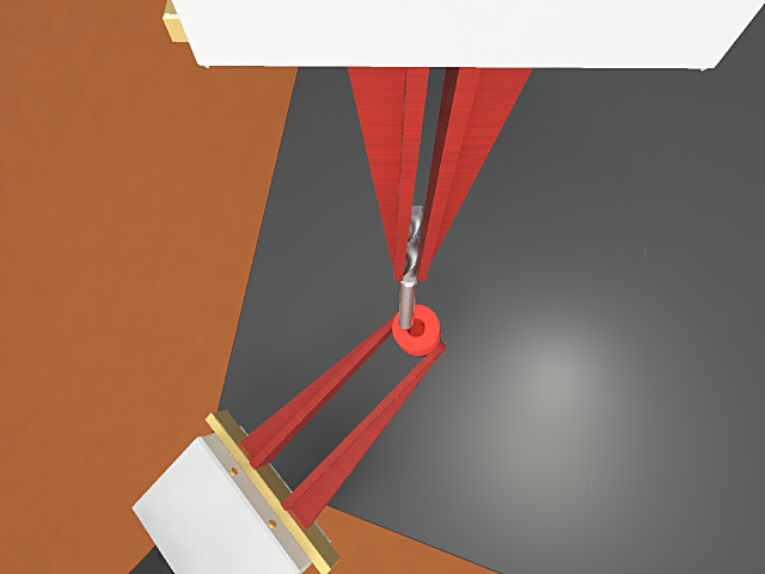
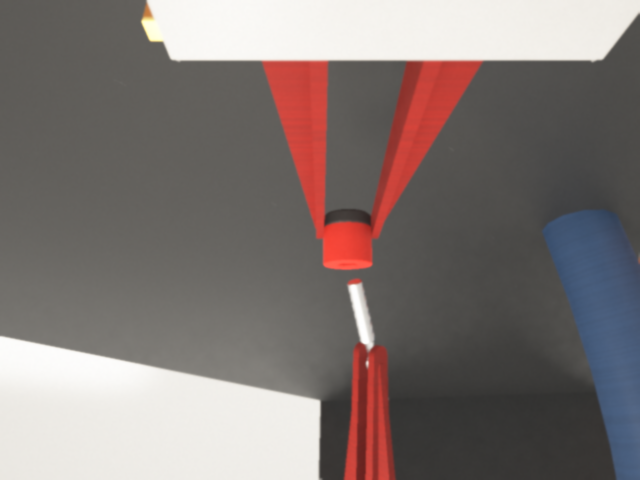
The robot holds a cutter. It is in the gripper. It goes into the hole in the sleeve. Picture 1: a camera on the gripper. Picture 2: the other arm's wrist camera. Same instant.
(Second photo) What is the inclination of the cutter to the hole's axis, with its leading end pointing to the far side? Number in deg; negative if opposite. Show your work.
If it were straight, the cutter would be seen about 83° from end-on
It's seen about 108° from end-on
Its rear end leans 108 - 83 = 25° to the far side, so its leading end points to the near side
Final answer: -25

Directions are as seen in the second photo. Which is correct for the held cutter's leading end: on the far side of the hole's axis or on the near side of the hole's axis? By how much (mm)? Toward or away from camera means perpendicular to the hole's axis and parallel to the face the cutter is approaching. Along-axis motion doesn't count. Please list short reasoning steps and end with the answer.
Leading end at (354, 281), hole at (347, 265)
Gap along the axis ≈ 8.3 mm
Pushed straight in, it lands at (354, 264)
Its miss has a component of 0.9 px to the near side
Scale that way ≈ 0.35 px/mm
Offset = 0.9 / 0.35 = 2.6 mm
Final answer: near side, 2.6 mm

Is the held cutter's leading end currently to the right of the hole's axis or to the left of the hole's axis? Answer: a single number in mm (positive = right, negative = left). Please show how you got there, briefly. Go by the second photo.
Leading end at (354, 281), hole at (347, 265)
Gap along the axis ≈ 8.3 mm
Pushed straight in, it lands at (354, 264)
Its miss has a component of 6.3 px right
Scale that way ≈ 2.07 px/mm
Offset = 6.3 / 2.07 = 3.0 mm
Final answer: 3.0

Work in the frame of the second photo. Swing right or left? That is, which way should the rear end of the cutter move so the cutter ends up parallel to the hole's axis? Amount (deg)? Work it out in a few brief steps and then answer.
Leading end at (354, 281)
30 mm back along its center line: (367, 338)
If it were straight, that would be at (355, 346)
The difference has a component of 12.6 px right
At about 2.11 px/mm, that's 12.6 / 2.11 = 6.0 mm
Its rear end leans asin(6.0 / 30) = 12° that way, so its leading end points left
Final answer: left, 12°

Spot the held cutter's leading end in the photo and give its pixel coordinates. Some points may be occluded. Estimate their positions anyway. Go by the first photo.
(405, 324)

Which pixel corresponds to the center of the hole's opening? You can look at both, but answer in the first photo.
(415, 327)

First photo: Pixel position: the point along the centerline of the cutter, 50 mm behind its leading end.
(411, 247)

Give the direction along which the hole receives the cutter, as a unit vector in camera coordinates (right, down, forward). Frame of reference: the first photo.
[0.15, 0.26, 0.95]

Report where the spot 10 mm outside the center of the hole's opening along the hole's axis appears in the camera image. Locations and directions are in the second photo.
(348, 285)

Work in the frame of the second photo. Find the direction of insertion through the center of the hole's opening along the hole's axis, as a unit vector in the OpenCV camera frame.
[0.00, -0.97, 0.23]

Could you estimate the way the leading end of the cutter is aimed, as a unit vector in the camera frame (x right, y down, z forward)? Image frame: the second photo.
[-0.23, -0.95, -0.20]

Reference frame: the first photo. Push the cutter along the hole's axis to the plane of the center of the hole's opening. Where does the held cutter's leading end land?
(407, 327)
